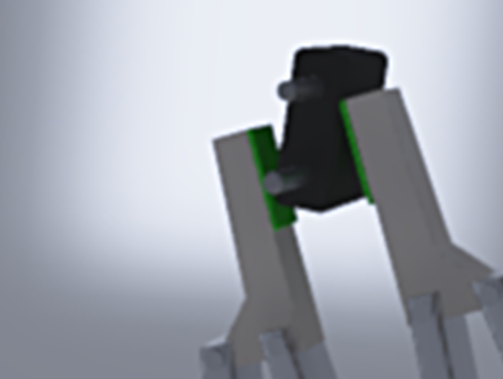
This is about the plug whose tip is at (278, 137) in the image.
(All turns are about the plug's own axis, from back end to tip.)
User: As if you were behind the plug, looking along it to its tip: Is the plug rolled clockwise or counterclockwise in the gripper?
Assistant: Counterclockwise
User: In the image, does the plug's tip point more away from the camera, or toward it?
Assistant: Toward
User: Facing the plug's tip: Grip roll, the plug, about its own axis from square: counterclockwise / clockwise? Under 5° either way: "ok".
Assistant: Clockwise
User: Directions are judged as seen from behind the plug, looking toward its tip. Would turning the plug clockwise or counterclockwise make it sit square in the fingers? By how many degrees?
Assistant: 25° clockwise
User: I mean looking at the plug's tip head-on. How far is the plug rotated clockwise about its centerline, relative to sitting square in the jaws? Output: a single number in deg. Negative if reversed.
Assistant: 25
